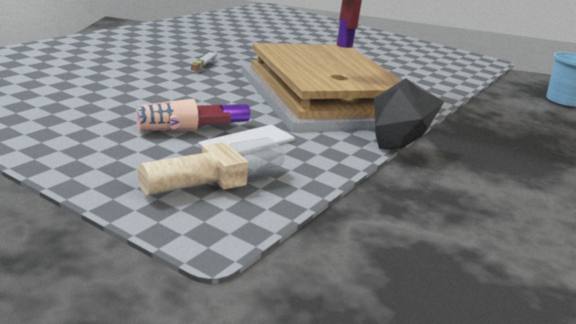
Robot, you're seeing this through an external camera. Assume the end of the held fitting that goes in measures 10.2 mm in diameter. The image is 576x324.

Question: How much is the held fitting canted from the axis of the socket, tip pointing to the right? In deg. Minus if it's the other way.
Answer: 0

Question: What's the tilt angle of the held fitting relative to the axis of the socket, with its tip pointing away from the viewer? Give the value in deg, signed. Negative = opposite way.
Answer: 0
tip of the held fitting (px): (344, 45)
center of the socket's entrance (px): (339, 77)
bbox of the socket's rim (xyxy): [330, 74, 348, 80]
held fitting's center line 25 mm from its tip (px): (351, 4)
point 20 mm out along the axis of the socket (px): (344, 45)
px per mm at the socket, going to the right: 1.6
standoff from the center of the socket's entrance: 19.9 mm
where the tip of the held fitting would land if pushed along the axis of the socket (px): (339, 77)
